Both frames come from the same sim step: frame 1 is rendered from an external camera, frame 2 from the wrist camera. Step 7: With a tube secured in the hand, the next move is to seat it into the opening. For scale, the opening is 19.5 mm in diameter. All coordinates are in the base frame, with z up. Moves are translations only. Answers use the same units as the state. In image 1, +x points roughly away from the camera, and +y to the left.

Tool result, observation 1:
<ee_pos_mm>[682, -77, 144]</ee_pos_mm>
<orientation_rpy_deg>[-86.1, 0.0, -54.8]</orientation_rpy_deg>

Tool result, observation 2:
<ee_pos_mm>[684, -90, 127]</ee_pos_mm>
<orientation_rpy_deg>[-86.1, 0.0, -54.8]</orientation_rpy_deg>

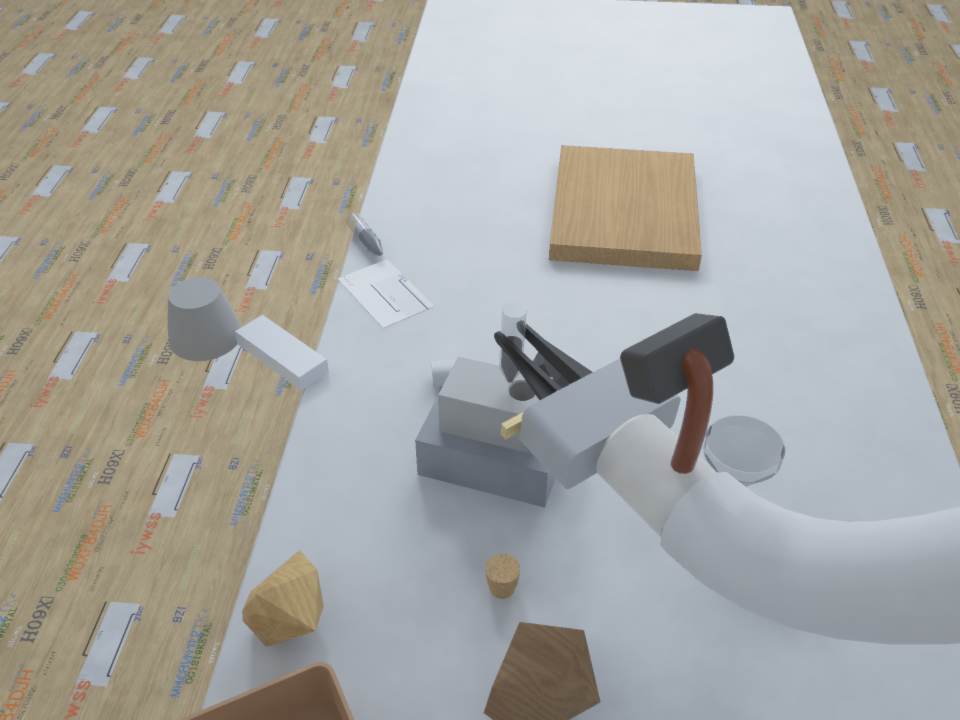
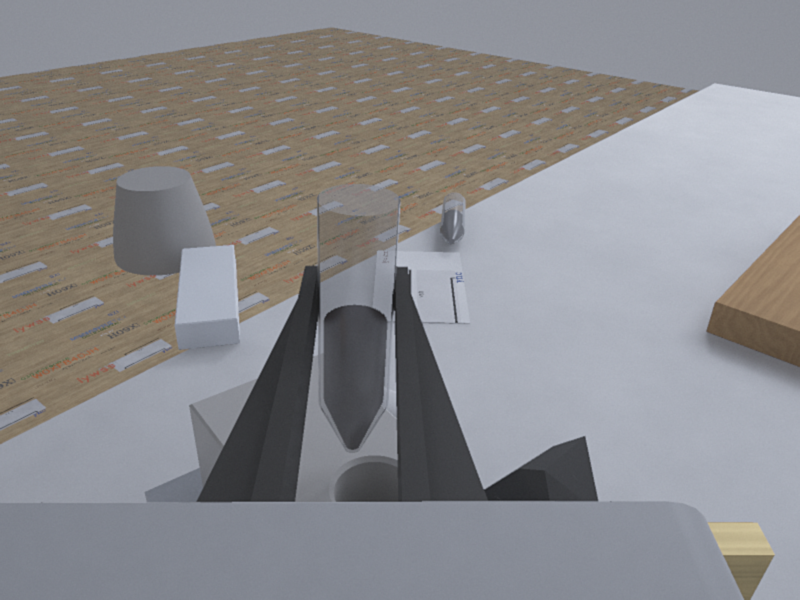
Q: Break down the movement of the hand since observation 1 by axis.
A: [2, -13, -17]

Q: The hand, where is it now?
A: [684, -90, 127]

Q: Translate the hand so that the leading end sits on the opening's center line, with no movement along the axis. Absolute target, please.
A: [681, -99, 127]
